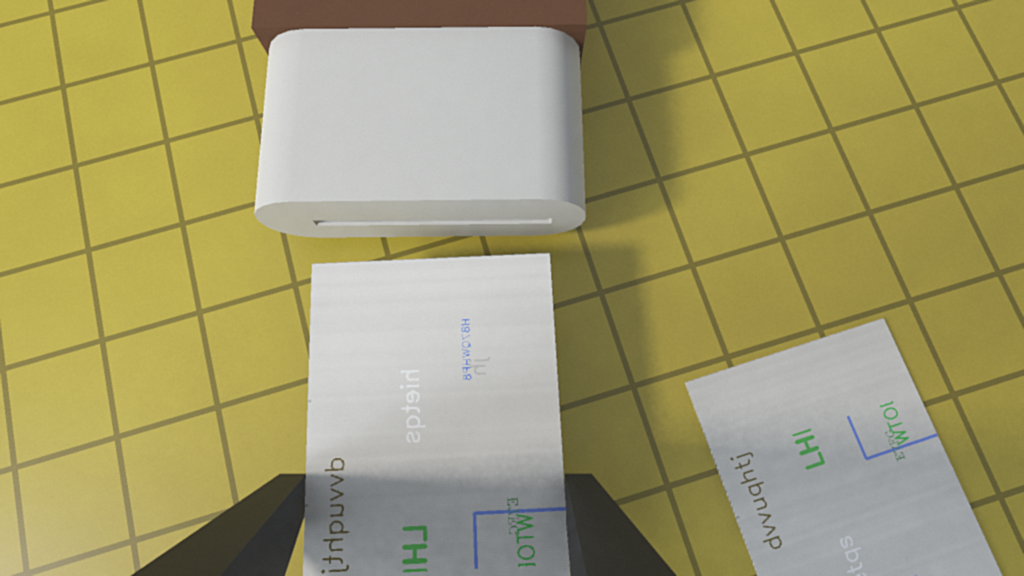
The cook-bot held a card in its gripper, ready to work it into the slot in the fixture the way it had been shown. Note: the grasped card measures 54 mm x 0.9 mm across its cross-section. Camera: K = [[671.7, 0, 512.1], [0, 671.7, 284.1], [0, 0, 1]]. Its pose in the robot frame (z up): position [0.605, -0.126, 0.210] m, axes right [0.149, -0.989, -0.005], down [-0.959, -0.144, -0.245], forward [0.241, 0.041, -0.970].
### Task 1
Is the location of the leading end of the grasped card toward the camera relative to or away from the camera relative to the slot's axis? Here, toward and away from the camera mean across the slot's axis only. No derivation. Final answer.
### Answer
toward

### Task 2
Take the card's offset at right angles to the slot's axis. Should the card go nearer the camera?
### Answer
No

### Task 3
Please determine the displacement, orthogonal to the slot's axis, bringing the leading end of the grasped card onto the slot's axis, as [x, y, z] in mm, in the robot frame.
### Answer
[-0.1, 0.4, -5.2]

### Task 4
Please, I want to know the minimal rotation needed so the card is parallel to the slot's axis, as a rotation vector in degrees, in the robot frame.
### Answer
[0, 0, -2]

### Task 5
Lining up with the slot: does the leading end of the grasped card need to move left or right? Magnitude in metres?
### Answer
right, 0.0002 m

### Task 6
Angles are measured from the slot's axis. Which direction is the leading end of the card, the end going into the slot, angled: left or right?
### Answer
left

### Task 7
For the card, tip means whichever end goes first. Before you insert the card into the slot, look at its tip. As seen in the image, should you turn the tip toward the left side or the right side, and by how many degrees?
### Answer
The right side, 2.1 degrees

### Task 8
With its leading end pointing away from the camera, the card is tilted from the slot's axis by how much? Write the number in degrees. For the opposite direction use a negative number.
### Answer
0.6

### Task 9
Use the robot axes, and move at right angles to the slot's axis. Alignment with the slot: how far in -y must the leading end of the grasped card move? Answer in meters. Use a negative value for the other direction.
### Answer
-0.0004

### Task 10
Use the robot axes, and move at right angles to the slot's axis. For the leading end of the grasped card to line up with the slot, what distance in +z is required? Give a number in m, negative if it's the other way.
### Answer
-0.0052
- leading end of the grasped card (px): (431, 258)
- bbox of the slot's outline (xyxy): [316, 219, 548, 224]
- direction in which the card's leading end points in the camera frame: [-0.05, -0.97, 0.25]
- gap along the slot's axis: 0.0107 m
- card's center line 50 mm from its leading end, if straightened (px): (426, 487)
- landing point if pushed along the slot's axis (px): (432, 214)
